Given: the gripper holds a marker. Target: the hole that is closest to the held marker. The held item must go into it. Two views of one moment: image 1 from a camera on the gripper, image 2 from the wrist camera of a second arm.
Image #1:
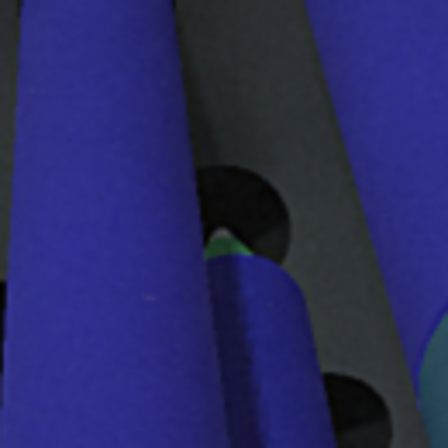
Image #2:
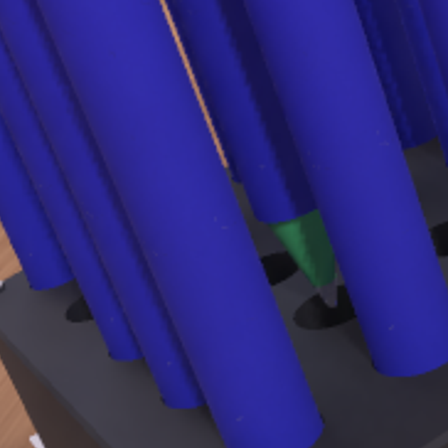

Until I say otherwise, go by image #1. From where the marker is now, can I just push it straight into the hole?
Yes. It's lined up and straight, so push it straight in.
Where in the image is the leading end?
x=221, y=235
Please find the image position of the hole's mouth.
x=218, y=234
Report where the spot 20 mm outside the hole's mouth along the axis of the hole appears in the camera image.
x=231, y=326
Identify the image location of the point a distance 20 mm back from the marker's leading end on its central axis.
x=233, y=326
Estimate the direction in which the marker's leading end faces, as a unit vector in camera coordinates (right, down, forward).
[-0.03, -0.60, 0.80]
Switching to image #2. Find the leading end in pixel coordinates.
x=332, y=305
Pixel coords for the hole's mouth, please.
x=334, y=305
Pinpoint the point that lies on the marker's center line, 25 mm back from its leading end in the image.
x=284, y=171
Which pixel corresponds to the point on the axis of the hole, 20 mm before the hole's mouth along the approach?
x=295, y=199
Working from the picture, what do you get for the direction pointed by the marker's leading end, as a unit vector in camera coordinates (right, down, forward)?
[0.31, 0.88, 0.36]
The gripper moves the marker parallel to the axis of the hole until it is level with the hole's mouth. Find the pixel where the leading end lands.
x=333, y=306
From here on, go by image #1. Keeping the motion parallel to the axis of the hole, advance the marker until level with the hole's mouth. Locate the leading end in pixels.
x=221, y=234
